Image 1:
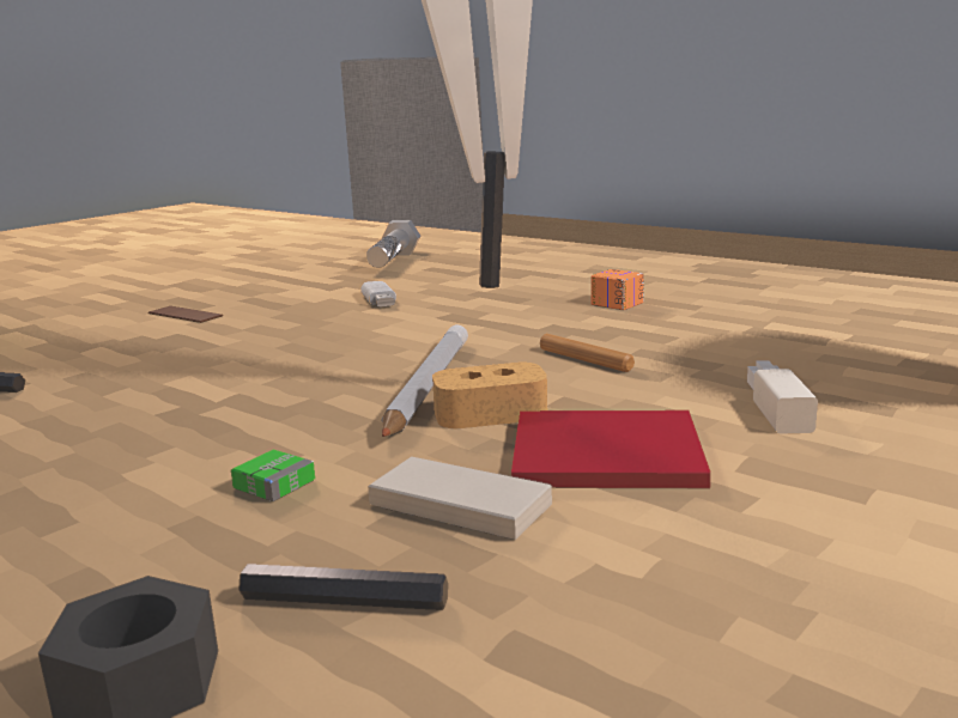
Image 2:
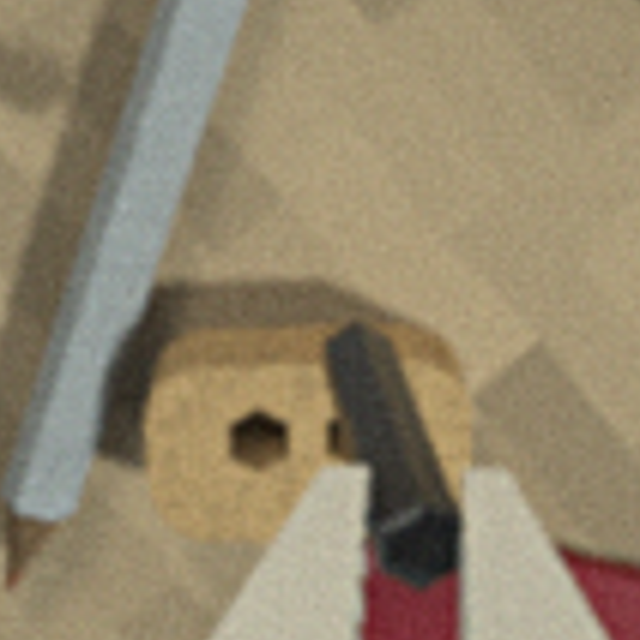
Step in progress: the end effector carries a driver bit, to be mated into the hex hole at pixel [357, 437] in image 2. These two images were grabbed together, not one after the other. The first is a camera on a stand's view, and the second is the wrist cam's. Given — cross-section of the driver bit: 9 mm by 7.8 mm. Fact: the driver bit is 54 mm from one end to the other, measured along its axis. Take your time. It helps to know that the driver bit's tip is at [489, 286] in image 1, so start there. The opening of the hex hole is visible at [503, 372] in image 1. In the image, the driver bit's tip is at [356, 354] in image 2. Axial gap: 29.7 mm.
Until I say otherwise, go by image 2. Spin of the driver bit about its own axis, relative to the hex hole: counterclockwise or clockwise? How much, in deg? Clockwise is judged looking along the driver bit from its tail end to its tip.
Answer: clockwise, 2°
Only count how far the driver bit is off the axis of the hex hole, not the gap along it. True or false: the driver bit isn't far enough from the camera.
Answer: True
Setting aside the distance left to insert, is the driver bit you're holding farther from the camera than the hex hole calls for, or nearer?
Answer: Nearer
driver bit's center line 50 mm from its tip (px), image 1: [494, 162]
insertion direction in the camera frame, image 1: [0.04, 0.95, 0.30]
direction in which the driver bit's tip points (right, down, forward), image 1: [-0.04, 0.96, 0.28]
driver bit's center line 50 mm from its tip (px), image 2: [416, 531]
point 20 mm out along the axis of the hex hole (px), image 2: [361, 497]
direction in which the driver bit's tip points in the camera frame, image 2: [-0.10, -0.36, 0.93]
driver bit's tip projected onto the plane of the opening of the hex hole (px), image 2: [350, 278]
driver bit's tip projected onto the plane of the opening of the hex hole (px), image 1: [491, 355]
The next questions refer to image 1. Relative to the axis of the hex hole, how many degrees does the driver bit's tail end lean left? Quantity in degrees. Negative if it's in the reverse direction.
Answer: -5
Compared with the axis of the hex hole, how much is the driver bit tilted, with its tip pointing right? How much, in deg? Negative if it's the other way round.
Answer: -5
